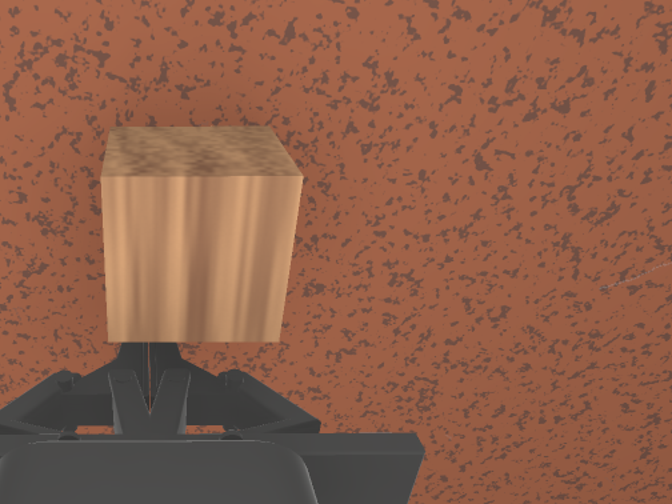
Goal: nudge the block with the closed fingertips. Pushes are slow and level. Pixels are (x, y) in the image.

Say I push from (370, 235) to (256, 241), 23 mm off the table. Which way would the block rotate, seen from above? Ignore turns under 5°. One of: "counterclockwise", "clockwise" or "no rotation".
no rotation
